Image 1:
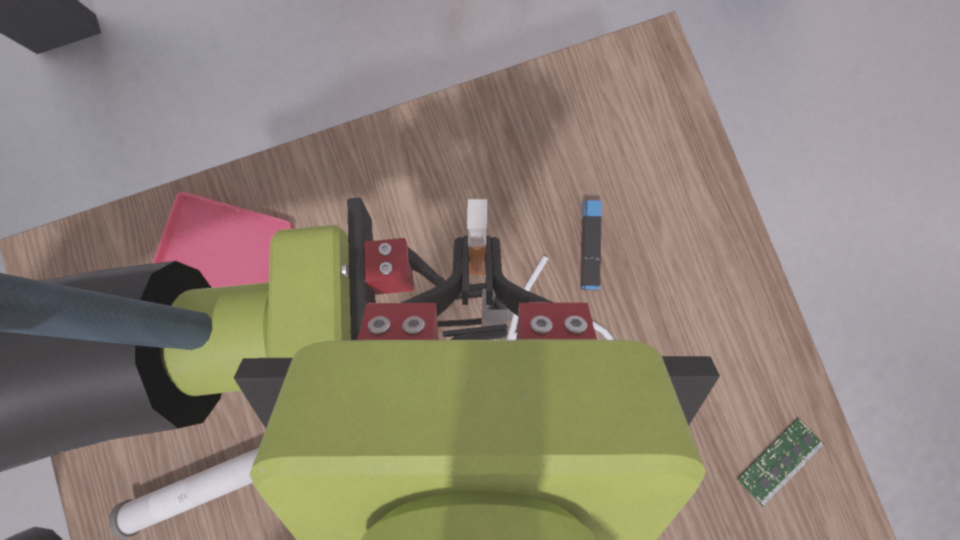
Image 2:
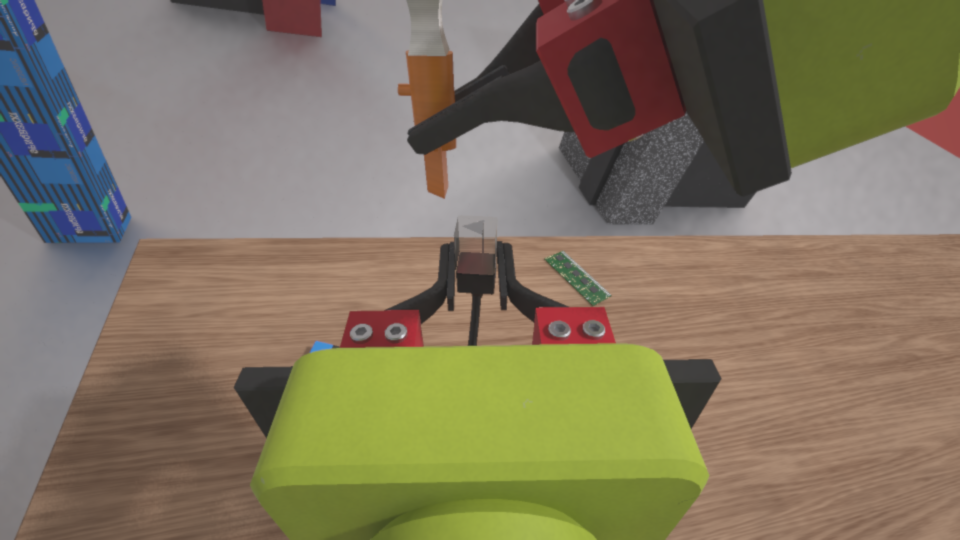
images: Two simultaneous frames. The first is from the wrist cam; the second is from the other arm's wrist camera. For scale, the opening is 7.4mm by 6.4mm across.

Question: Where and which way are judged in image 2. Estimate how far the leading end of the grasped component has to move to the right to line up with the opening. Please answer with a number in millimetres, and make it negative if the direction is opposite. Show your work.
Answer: Tip at [440, 192], opening at [476, 226]
Gap along the axis ≈ 16.5 mm
Pushed straight in, it lands at [444, 241]
Its miss has a component of 32.5 px to the left
Scale that way ≈ 3.36 px/mm
Offset = 32.5 / 3.36 = 9.7 mm
=> +9.7

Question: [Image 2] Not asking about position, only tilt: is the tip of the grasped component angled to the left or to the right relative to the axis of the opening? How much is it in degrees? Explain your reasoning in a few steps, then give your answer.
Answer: Tip at [440, 192]
30 mm back along its center line: [431, 76]
If it were straight, that would be at [431, 76]
The difference has a component of 0.0 px to the left
At about 4.54 px/mm, that's 0.0 / 4.54 = 0.0 mm
Its rear end leans asin(0.0 / 30) = 0° that way
=> 0°

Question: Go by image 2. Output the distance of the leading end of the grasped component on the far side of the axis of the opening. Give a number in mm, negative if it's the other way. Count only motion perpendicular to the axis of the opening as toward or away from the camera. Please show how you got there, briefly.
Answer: Image 2: tip at [440, 192], opening at [476, 226]
Image 1: tip at [477, 270], opening at [496, 304]
Let g be the gap along the axis, d the offset away from image 2's camera, and s the offset to the right in image 2
s ≈ -9.7 mm
In image 2 it looks 9.2 mm out along the axis: 0.8 g + 0.6 d + 0.03 s = 9.2
In image 1 it looks -9.2 mm across the axis (right is positive): 0.94 d + 0.35 s = -9.2
Solving: g = 16.5 mm, d = -6.2 mm
=> -6.2

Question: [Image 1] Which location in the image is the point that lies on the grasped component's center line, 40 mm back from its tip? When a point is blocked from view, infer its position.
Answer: [477, 226]

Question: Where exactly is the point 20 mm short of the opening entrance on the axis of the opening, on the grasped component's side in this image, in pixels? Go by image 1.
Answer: [499, 290]

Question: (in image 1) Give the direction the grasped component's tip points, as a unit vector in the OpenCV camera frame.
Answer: [-0.01, 0.30, 0.95]

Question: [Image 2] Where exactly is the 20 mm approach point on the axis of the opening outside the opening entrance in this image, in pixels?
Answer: [475, 167]

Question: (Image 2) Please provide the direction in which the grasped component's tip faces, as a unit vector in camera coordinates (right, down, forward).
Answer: [0.01, 0.74, 0.67]

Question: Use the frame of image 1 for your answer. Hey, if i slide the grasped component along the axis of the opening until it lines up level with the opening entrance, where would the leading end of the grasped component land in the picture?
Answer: [477, 282]
